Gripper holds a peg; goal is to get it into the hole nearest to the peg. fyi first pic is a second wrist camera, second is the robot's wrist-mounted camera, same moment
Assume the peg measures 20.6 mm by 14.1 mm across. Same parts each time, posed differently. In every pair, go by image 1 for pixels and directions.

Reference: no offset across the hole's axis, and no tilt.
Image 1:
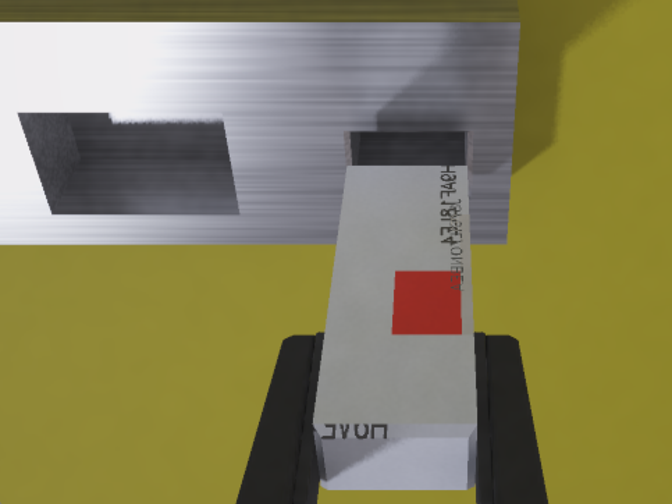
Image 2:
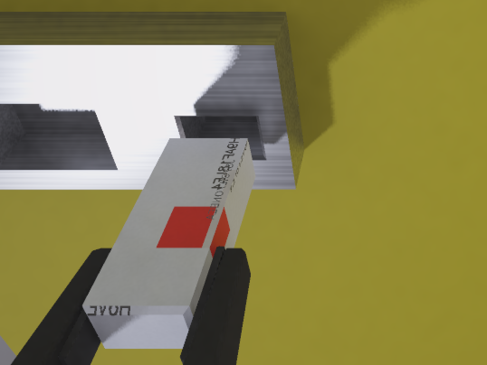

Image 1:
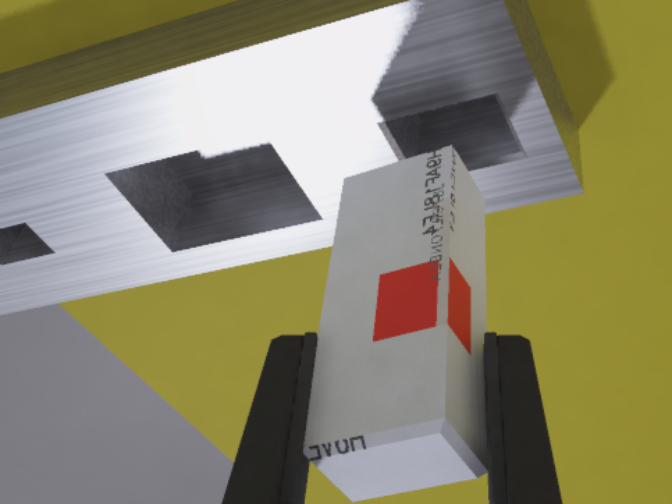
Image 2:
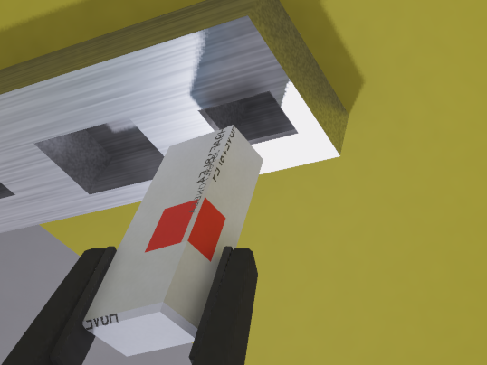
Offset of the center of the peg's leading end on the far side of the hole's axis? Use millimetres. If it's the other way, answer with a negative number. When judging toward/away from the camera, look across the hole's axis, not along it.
3
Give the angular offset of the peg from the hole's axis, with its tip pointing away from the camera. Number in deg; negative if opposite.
1
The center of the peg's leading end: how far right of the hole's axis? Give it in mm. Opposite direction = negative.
-6
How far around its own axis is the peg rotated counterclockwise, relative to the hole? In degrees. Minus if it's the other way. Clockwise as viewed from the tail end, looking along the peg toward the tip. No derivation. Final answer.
3
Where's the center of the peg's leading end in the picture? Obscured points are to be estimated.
(415, 183)
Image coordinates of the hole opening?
(452, 140)
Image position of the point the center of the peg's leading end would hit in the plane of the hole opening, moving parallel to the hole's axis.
(419, 147)

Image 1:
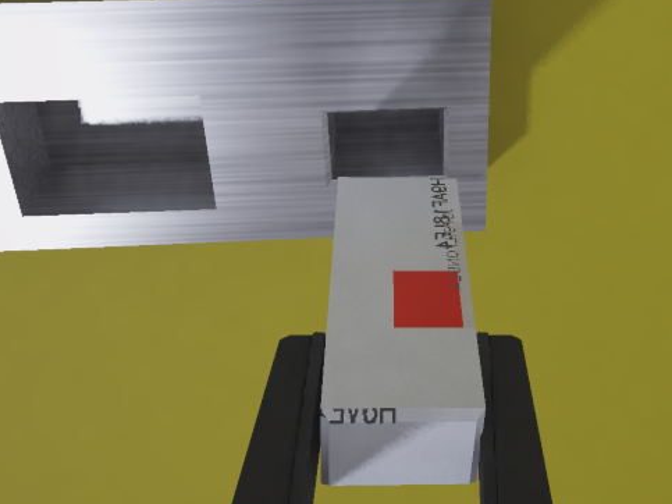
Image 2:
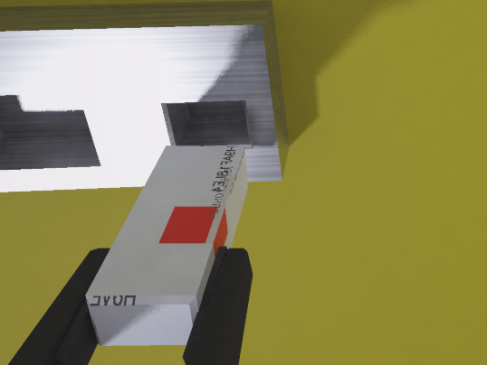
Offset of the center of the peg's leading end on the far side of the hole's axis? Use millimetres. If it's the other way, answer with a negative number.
7
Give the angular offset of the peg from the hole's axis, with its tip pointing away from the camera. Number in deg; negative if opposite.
0
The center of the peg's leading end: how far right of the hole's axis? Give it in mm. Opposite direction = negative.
1
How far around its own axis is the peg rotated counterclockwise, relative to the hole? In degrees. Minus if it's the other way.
-4
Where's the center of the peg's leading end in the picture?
(396, 206)
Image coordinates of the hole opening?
(386, 147)
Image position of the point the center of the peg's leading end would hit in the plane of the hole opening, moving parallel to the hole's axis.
(395, 176)

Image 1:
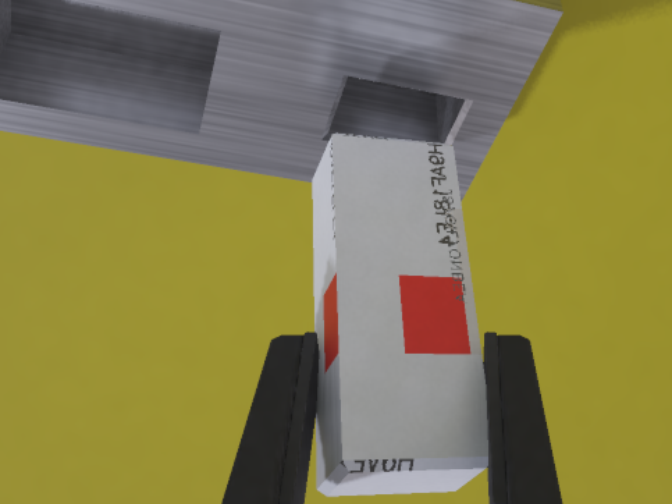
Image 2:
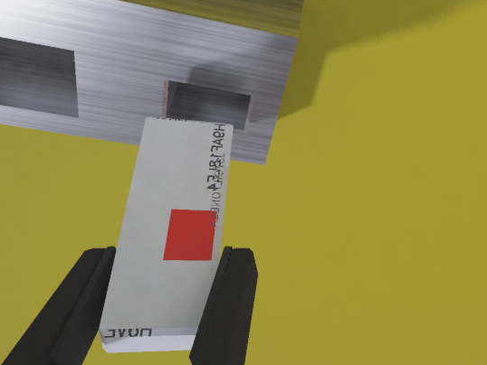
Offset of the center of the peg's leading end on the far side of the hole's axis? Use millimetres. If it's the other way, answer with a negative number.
0
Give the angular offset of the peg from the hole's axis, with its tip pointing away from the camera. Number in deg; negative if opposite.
-9
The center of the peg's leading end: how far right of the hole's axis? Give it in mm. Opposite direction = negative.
-3
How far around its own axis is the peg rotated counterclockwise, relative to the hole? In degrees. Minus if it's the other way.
0
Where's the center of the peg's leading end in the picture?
(381, 157)
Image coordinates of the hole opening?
(396, 120)
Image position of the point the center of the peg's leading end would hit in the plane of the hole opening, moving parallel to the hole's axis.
(381, 119)

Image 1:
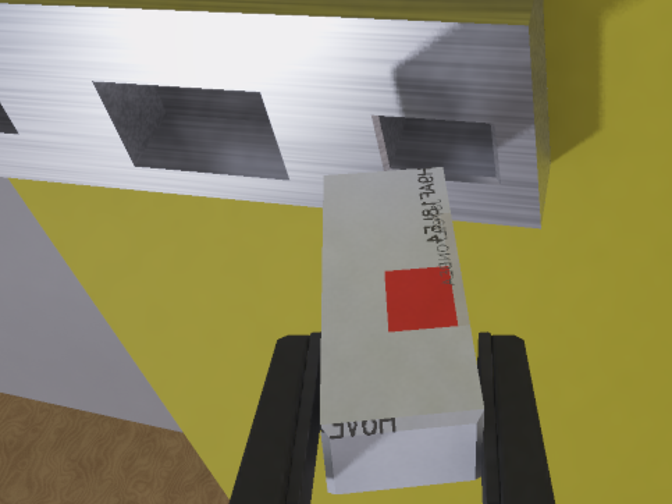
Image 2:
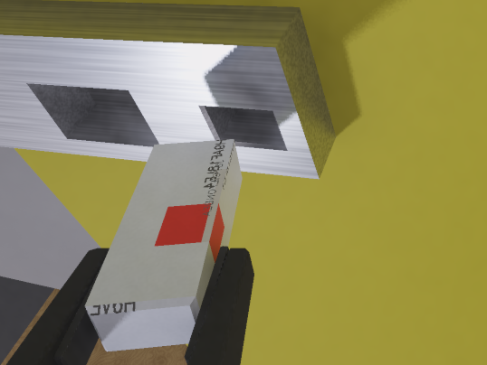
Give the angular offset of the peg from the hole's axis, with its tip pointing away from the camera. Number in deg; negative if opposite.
14
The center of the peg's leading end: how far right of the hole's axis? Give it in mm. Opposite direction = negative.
-7
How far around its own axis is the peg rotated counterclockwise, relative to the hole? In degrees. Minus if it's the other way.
-6
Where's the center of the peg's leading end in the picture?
(384, 198)
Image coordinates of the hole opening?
(437, 150)
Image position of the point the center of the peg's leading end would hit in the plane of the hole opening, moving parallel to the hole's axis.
(402, 144)

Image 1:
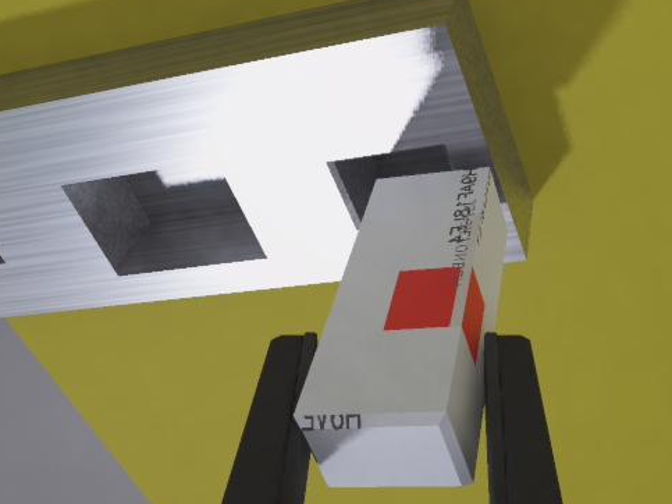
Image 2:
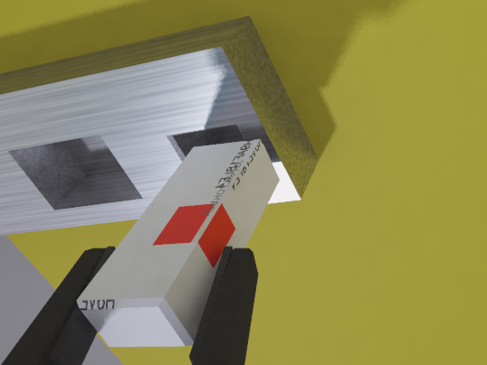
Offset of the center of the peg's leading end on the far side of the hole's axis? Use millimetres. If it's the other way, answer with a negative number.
-3
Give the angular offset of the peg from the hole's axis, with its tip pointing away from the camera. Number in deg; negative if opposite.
0
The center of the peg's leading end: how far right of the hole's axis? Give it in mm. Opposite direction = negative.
8
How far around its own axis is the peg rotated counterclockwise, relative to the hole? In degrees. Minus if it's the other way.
-3
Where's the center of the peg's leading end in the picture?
(443, 200)
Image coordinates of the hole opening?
(398, 189)
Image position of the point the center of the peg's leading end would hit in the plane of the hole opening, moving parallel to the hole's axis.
(446, 190)
